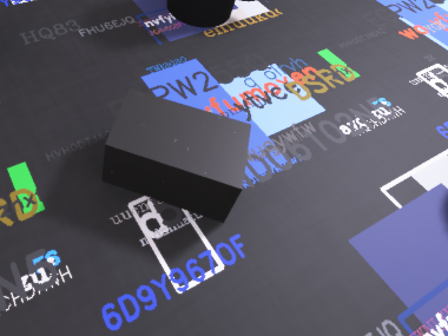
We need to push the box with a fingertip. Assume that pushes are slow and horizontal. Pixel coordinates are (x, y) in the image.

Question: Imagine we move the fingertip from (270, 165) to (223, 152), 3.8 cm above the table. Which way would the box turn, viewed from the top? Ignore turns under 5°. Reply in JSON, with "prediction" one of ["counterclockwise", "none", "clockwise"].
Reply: {"prediction": "none"}
